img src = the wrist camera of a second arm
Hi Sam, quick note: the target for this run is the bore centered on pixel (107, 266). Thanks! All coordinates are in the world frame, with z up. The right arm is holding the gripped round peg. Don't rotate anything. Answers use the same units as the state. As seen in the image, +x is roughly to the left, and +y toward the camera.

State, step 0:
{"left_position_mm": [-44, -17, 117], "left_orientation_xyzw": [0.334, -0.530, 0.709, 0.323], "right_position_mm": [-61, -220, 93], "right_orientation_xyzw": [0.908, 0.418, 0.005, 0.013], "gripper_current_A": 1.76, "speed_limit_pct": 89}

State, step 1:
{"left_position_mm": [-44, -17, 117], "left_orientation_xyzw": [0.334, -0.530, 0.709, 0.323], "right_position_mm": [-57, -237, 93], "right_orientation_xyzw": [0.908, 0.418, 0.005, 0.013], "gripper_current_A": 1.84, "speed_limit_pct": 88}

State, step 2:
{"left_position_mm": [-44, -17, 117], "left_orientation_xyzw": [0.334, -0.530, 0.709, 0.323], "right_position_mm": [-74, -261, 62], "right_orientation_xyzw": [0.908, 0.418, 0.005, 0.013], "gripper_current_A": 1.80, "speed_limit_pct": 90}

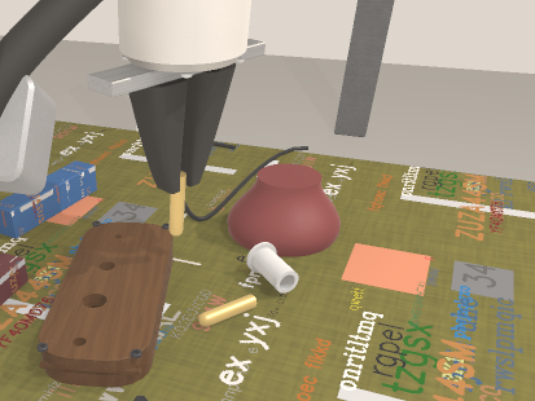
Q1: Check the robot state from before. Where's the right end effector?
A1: [-74, -261, 62]

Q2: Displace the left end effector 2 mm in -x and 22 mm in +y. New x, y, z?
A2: [-46, 5, 117]
